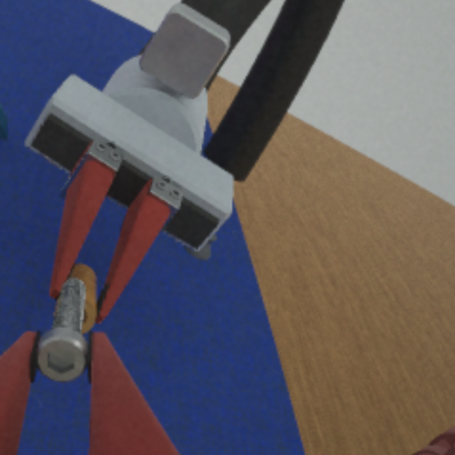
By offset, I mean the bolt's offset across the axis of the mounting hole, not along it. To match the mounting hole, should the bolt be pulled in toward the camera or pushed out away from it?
Pushed out
